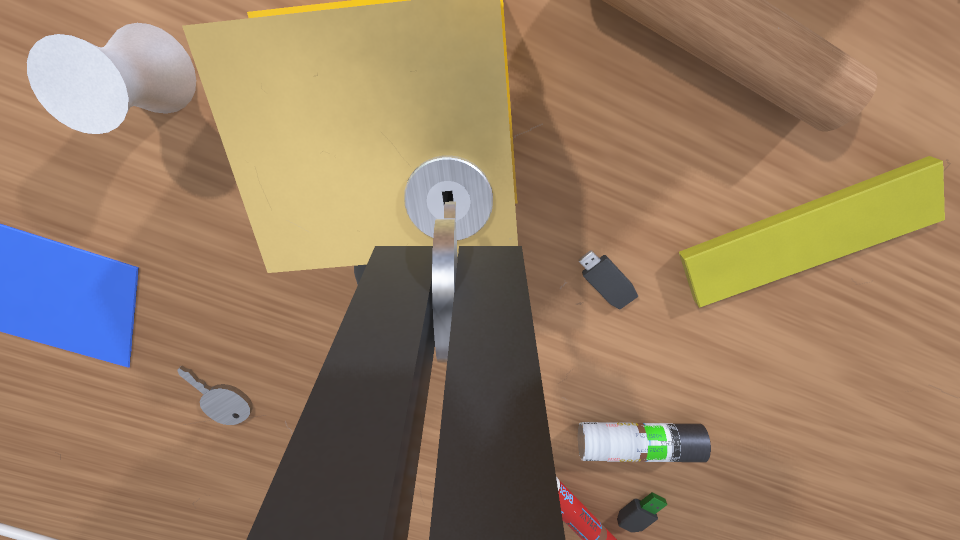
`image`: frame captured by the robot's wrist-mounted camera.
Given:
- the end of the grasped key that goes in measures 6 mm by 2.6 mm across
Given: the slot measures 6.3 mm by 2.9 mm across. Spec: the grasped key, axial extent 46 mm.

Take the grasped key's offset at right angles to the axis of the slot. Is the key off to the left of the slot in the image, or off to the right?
It's off to the right.
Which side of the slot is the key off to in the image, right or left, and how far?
Right, 1 mm
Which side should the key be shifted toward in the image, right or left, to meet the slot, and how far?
Left, 1 mm
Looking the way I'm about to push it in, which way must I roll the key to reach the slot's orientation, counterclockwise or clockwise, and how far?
Counterclockwise, 6°.
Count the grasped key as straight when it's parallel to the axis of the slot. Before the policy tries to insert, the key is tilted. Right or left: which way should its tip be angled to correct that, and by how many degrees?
Right, 3 degrees
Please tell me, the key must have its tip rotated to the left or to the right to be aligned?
To the right.
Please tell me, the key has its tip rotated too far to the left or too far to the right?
Too far to the left.
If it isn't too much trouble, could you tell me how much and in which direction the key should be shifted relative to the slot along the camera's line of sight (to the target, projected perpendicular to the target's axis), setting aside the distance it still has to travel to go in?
5 mm away from the camera
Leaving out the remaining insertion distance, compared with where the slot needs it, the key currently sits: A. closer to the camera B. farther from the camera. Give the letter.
A
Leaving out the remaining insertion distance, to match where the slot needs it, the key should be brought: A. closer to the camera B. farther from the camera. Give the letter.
B
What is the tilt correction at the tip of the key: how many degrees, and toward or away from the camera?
8° away from the camera
